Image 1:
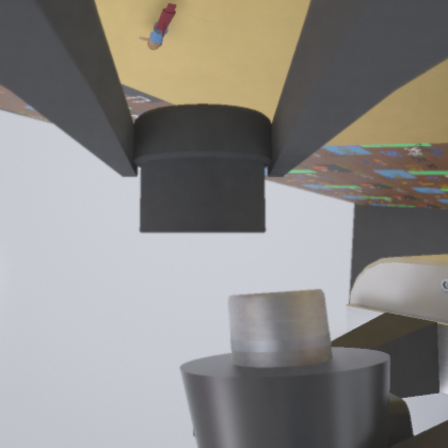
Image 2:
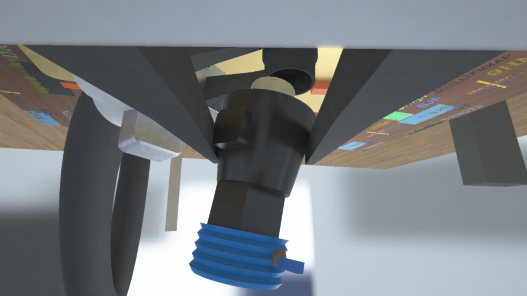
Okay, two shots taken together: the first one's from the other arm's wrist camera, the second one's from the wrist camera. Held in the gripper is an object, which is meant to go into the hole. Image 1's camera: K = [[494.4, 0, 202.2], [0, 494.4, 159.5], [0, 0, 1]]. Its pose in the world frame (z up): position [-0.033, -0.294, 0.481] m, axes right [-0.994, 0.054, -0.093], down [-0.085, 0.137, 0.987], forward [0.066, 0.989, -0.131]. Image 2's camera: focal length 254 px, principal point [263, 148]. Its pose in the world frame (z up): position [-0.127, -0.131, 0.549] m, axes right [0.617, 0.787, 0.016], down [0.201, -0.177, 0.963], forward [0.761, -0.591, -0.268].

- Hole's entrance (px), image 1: [202, 233]
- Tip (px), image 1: [274, 292]
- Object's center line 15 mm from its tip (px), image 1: [283, 370]
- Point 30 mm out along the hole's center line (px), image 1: [202, 386]
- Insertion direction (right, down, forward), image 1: [0.00, -0.99, 0.15]
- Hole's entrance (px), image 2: [289, 83]
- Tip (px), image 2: [273, 89]
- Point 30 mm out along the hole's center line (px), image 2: [288, 138]
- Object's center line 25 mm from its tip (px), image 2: [262, 141]
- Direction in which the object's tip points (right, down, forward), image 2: [0.19, -0.93, 0.31]
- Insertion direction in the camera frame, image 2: [0.05, -0.94, 0.33]
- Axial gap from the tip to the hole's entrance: 12 mm
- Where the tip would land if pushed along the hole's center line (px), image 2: [274, 66]
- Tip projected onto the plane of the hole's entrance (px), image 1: [273, 233]

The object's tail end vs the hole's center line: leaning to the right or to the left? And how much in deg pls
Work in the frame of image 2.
8° left

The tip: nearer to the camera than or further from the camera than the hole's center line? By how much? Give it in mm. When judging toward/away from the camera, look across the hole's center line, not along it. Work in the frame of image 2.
13 mm nearer

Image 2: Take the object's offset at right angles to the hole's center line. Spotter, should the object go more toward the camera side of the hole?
No

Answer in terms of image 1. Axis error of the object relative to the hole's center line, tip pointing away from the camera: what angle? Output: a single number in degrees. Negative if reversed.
7

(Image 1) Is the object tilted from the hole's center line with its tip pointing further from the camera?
Yes
